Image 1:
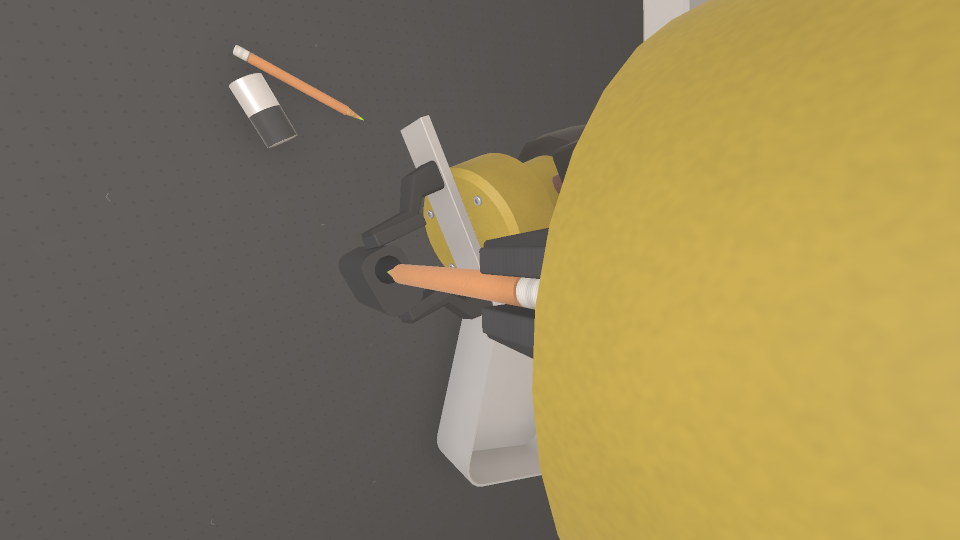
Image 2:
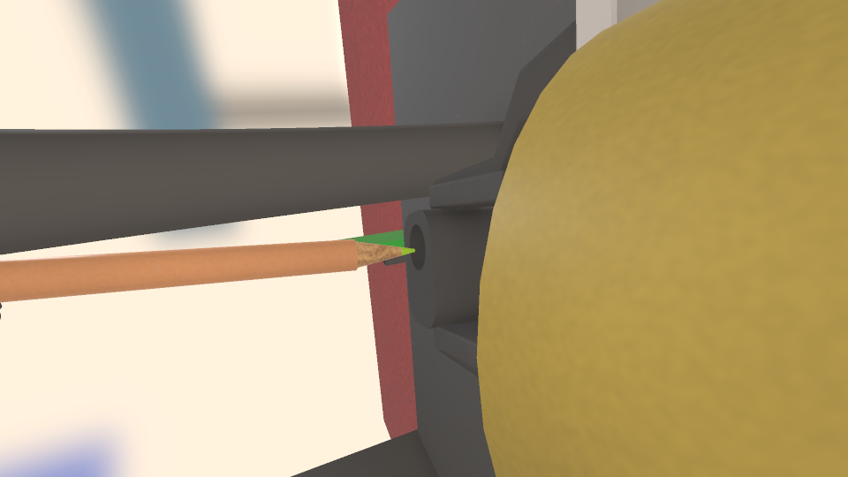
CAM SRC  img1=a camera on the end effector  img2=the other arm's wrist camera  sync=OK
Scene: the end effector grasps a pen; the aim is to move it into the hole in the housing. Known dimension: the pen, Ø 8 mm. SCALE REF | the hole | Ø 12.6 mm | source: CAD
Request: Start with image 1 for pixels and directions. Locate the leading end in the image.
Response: (388, 272)
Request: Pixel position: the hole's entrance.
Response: (388, 269)
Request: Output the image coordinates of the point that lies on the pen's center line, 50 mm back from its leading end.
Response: (438, 278)
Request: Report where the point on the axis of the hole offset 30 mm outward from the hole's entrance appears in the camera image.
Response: (415, 272)
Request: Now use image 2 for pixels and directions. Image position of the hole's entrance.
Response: (417, 247)
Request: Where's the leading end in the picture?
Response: (414, 250)
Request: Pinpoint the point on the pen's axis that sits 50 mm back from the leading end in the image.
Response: (201, 266)
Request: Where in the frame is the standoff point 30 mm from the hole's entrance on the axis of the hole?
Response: (299, 255)
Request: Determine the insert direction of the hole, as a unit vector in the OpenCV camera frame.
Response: [0.93, -0.06, 0.35]
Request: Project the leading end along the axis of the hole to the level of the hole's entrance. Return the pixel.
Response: (416, 250)
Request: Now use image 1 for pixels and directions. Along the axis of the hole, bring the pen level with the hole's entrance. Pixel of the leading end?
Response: (388, 272)
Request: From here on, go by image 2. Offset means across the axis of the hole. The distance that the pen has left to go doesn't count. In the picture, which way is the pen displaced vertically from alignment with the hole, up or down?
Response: Down
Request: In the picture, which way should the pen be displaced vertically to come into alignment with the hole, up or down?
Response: Up
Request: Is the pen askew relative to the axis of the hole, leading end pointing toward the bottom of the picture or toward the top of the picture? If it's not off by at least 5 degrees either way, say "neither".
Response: neither
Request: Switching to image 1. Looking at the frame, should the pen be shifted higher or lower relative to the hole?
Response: Higher
